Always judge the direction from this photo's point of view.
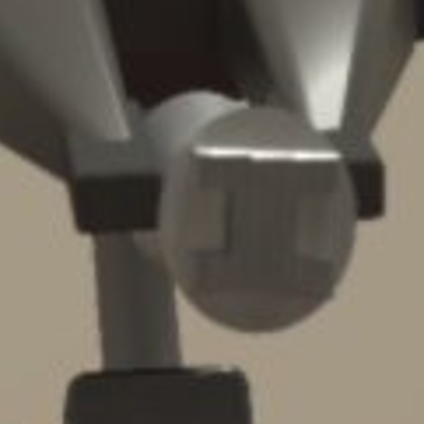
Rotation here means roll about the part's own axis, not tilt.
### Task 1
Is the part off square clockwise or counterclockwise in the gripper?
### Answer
clockwise
